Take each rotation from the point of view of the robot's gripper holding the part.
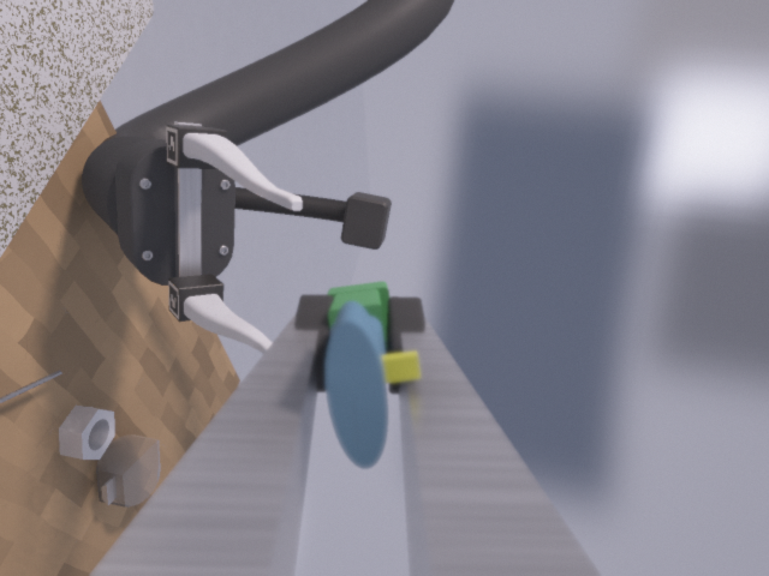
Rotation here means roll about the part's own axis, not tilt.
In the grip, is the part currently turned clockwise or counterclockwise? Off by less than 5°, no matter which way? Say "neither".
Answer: counterclockwise
